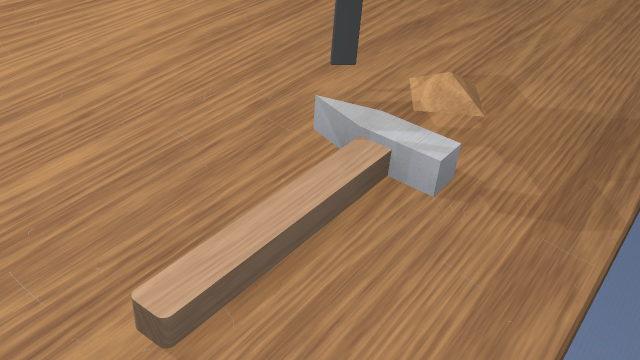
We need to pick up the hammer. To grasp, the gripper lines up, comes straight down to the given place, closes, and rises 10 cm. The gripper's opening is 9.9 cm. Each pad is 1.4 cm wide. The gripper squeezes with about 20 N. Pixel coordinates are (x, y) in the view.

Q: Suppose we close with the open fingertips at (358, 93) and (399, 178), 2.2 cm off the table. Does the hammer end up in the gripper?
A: Yes.
